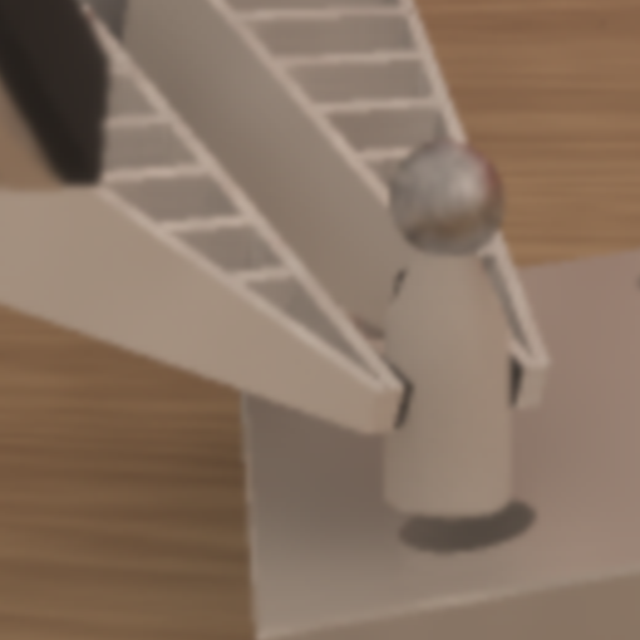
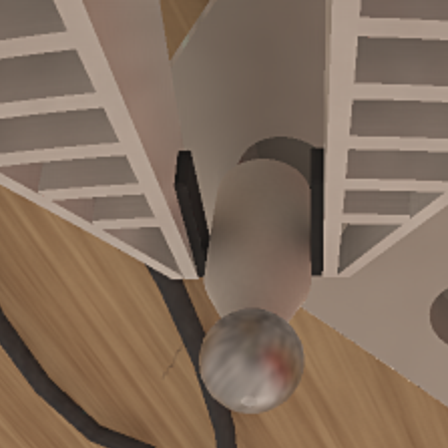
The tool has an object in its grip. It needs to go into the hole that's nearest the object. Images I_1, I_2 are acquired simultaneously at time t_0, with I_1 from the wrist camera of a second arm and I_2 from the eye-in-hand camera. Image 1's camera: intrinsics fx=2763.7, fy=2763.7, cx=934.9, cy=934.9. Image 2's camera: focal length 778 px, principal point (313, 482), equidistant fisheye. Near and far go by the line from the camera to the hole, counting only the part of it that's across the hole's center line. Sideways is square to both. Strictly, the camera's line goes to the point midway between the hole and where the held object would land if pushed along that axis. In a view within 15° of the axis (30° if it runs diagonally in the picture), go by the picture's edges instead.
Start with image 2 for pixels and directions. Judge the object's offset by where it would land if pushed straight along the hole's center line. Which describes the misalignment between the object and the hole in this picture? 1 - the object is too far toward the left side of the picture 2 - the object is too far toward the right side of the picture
1
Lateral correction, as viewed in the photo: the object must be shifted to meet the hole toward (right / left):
Right
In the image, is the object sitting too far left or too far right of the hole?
Left
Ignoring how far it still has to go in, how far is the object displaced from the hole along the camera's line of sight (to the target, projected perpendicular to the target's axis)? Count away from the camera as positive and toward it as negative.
+1 mm
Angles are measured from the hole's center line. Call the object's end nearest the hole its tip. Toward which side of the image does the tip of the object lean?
Left
